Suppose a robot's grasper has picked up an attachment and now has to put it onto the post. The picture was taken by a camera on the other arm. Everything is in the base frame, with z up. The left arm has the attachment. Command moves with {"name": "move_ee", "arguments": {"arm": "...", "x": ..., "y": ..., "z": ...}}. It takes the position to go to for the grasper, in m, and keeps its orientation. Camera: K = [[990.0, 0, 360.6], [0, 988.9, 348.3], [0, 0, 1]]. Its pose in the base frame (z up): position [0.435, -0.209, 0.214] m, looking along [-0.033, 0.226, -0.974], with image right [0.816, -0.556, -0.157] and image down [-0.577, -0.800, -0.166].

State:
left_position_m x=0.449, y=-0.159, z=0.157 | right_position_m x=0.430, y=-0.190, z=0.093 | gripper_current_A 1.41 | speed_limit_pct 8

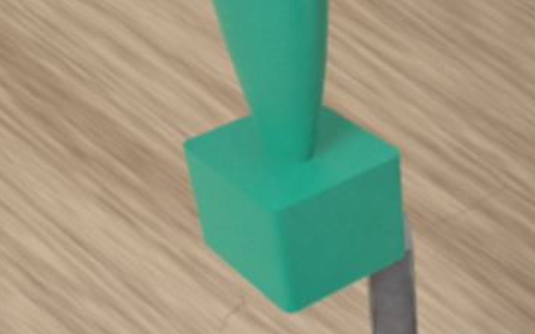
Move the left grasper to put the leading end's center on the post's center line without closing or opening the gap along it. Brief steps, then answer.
Now at x=0.449, y=-0.159, z=0.157
Move by x=0.008, y=-0.002, z=-0.003
x: 0.449 + 0.008 = 0.457
y: -0.159 - 0.002 = -0.161
z: 0.157 - 0.003 = 0.154
Answer: {"name": "move_ee", "arguments": {"arm": "left", "x": 0.457, "y": -0.161, "z": 0.154}}
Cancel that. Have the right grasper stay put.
{"name": "move_ee", "arguments": {"arm": "right", "x": 0.430, "y": -0.190, "z": 0.093}}
